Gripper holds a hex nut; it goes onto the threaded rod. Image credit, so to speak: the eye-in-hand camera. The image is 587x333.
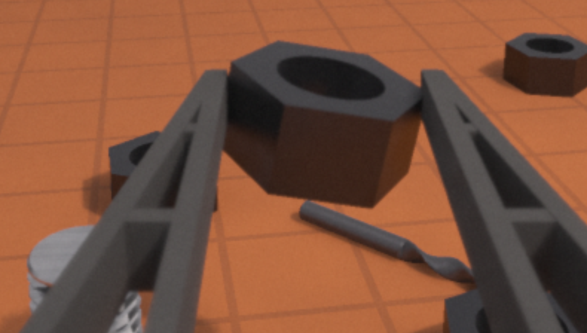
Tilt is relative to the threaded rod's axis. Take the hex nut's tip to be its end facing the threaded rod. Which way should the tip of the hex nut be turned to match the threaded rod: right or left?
Right

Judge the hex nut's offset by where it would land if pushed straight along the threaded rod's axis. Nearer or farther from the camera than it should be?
farther

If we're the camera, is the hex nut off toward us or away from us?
away from us

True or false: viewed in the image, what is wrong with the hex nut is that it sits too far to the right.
True
